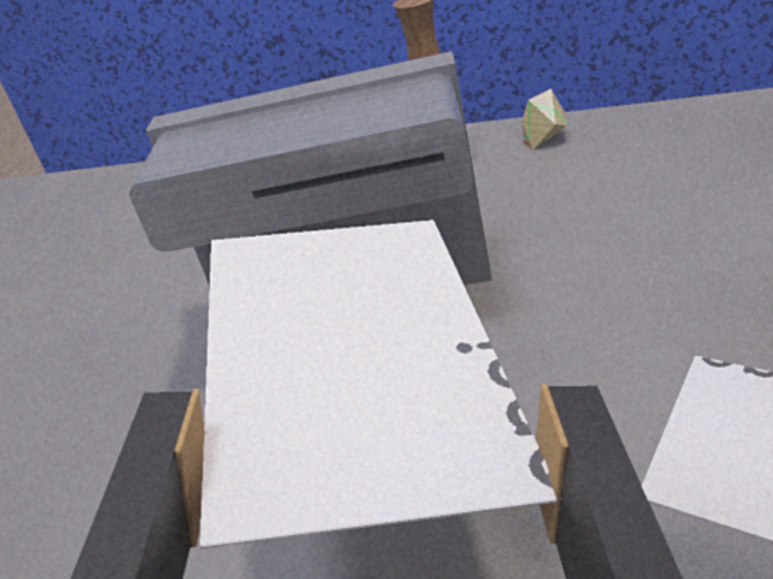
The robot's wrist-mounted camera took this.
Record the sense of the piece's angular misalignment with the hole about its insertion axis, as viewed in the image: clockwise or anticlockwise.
clockwise
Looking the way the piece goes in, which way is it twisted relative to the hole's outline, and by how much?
Clockwise, 12°
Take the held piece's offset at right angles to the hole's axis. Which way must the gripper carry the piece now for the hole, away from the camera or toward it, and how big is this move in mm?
Away from the camera, 2.6 mm.
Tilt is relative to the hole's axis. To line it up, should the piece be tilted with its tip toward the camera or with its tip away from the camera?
Tilt it 2° with its tip toward the camera.
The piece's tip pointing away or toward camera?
away
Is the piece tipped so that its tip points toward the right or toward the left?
Its tip points toward the left.
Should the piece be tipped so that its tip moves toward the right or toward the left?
Its tip should move toward the right.
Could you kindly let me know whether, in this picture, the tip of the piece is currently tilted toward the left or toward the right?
The tip is tilted toward the left.
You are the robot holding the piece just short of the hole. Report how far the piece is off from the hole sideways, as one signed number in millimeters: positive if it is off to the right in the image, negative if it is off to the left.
-5.0 mm
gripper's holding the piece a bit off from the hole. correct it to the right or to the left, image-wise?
to the right
